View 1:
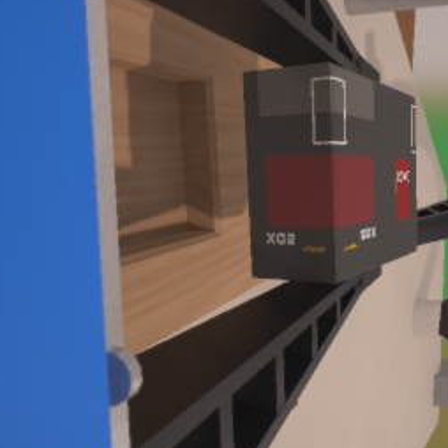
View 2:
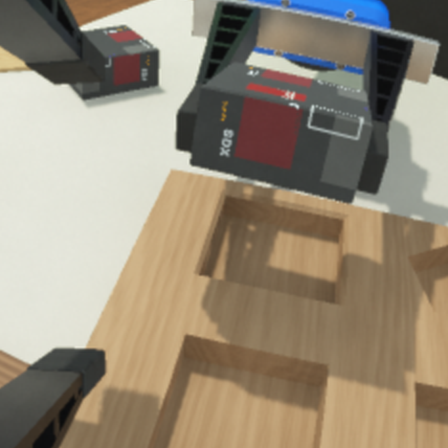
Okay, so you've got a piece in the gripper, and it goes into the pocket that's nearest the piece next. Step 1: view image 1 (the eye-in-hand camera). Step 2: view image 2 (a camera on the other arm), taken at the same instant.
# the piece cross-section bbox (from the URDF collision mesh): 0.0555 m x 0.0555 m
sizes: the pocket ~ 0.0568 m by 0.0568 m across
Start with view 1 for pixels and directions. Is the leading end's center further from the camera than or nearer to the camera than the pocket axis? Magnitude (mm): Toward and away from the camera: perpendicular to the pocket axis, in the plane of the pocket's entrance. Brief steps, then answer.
View 1: leading end at [305, 176], pocket at [164, 158]
View 2: leading end at [279, 160], pocket at [278, 241]
Let g be the gap along the axis, d the offset away from view 1's camera, and s the offset downward in view 1
s ≈ 5.9 mm
In view 1 it looks 39.9 mm out along the axis: 0.81 g + 0.59 d - 0.01 s = 39.9
In view 2 it looks 29.6 mm out along the axis: 0.78 g - 0.63 d + 0.01 s = 29.6
Solving: g = 43.9 mm, d = 7.5 mm
Answer: Further, 7.5 mm

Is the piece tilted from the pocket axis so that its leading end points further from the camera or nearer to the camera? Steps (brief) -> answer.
If it were straight, the piece would be seen about 68° from end-on
It's seen about 55° from end-on
Its back end leans 68 - 55 = 13° nearer to the camera, so its leading end points further from the camera
Answer: Further
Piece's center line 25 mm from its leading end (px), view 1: [374, 175]
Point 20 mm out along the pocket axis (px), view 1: [222, 158]
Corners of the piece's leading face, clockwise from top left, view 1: [242, 75], [345, 103], [349, 246], [251, 274]
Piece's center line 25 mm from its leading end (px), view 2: [292, 95]
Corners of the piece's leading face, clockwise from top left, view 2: [223, 126], [349, 156], [349, 204], [191, 166]
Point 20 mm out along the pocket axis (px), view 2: [286, 204]
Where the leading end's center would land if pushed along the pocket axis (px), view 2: [262, 249]
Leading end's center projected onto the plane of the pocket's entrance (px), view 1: [180, 176]

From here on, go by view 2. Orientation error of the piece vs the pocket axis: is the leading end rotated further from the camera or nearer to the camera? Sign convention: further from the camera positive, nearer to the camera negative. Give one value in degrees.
-13
